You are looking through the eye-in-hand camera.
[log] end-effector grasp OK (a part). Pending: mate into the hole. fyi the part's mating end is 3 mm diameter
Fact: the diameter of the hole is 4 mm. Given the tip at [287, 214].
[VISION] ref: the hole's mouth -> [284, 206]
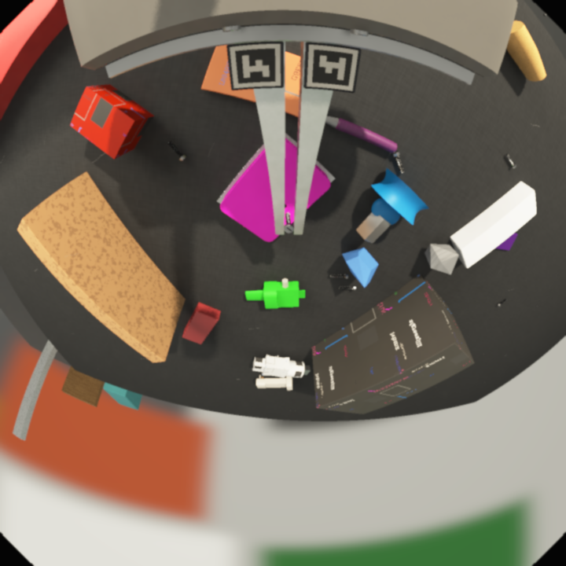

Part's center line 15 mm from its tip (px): [288, 227]
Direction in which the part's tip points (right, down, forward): [-0.04, -0.73, 0.68]
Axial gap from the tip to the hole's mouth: 11.5 mm
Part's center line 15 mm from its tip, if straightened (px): [287, 226]
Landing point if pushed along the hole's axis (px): [287, 206]
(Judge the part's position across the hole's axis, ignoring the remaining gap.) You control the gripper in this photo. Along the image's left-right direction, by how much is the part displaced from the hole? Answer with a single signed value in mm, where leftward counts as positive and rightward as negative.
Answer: -2.1 mm
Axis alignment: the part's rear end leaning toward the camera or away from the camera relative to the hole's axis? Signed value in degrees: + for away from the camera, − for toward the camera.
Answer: 3
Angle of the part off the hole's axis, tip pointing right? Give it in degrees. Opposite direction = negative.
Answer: -2
